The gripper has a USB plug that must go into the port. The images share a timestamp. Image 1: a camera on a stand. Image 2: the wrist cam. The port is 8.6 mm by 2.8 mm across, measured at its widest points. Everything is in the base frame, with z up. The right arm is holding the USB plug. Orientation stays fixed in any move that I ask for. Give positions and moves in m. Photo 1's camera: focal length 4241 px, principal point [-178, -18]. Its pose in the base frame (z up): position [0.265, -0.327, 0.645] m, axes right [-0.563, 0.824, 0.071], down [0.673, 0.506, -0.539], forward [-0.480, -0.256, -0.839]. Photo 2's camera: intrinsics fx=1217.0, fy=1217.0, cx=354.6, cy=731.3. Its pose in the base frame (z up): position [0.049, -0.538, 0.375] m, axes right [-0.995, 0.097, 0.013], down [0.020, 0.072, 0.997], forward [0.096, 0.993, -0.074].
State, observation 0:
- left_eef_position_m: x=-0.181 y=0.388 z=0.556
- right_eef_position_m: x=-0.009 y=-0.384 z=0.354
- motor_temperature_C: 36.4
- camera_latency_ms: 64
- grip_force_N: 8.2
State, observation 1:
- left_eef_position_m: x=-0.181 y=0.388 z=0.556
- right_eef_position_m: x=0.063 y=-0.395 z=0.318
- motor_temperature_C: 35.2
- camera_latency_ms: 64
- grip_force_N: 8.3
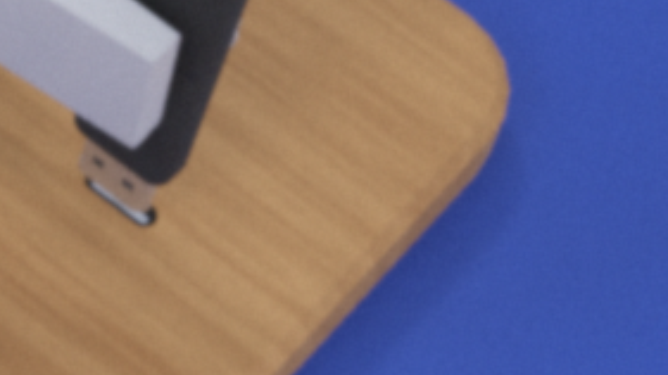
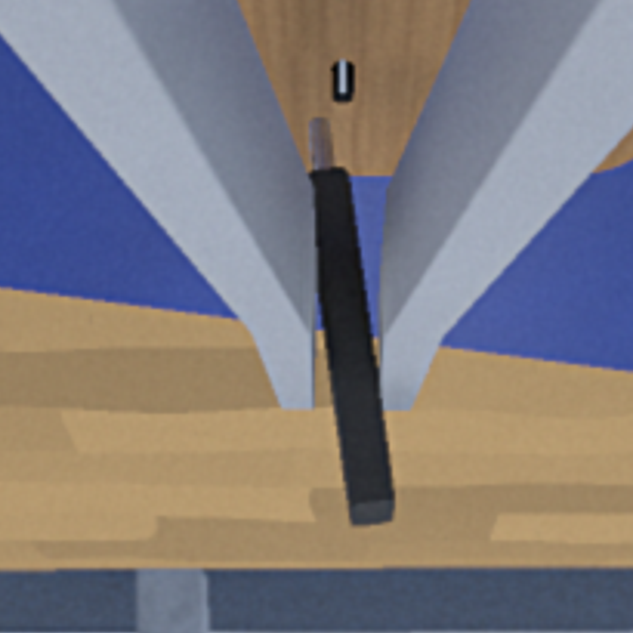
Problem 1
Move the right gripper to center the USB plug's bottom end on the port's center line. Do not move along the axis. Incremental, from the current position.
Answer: x=-0.003 y=0.000 z=0.000

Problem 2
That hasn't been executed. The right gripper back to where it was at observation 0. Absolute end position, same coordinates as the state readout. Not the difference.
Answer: x=-0.009 y=-0.384 z=0.354

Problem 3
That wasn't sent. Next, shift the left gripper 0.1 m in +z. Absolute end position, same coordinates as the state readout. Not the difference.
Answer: x=-0.181 y=0.388 z=0.656
